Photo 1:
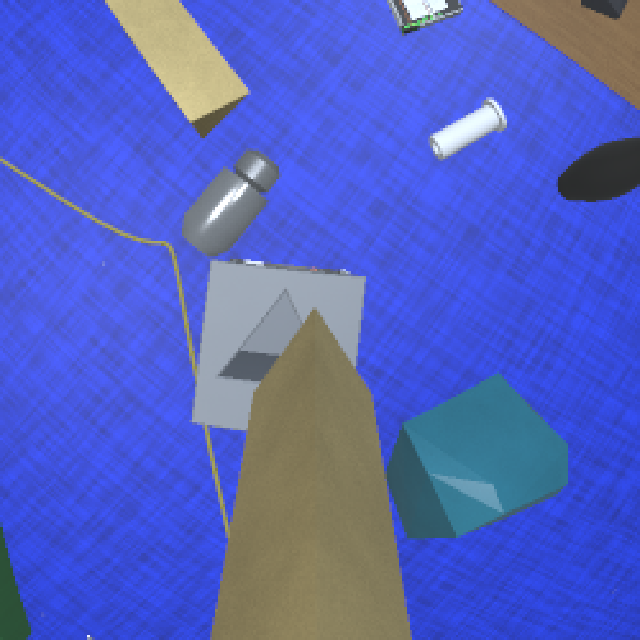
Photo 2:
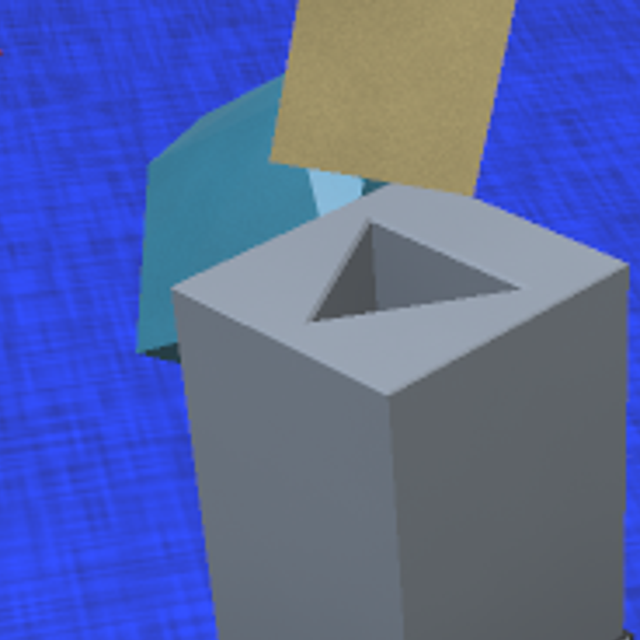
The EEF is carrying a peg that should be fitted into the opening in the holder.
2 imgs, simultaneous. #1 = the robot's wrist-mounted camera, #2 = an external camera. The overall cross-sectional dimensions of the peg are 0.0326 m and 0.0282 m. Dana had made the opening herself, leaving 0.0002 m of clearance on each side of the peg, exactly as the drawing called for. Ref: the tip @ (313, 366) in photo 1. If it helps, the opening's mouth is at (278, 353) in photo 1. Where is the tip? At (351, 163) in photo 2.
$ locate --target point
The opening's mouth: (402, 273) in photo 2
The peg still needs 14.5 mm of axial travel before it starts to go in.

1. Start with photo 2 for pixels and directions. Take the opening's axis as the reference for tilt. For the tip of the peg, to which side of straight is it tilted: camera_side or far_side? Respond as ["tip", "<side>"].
["tip", "camera_side"]

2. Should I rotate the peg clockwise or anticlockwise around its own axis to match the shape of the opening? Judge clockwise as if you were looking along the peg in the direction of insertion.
Clockwise

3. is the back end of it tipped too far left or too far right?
right

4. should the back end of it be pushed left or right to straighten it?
left

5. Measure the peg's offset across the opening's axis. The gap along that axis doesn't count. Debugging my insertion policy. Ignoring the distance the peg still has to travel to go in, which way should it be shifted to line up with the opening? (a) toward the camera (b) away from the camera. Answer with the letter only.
a

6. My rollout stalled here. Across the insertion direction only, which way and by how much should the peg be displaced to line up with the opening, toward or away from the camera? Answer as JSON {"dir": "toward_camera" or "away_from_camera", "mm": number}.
{"dir": "toward_camera", "mm": 7.5}
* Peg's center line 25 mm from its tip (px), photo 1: (313, 417)
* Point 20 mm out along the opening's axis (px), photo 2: (394, 149)
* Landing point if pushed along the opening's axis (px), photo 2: (358, 252)
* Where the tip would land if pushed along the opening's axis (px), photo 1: (311, 358)

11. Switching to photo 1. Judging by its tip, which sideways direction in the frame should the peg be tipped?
Left

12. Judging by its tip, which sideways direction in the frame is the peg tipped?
Right
